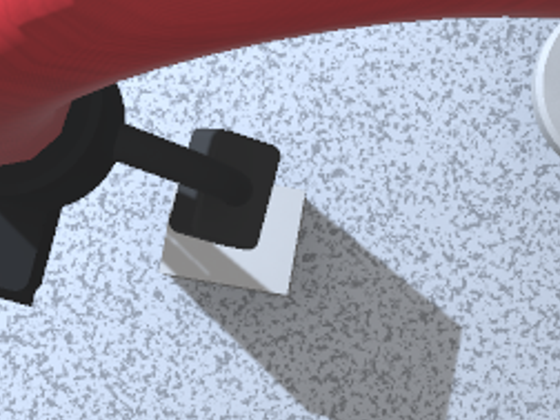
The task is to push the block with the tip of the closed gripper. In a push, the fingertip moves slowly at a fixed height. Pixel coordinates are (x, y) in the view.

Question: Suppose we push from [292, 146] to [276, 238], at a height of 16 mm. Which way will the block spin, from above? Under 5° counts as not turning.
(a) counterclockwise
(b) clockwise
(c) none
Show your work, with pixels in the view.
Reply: In the view, it goes mostly down.
The center of mass is at [235, 235].
The push's line passes right of the center of mass.
Pushing down, right of the center of mass, turns it clockwise.
Answer: b
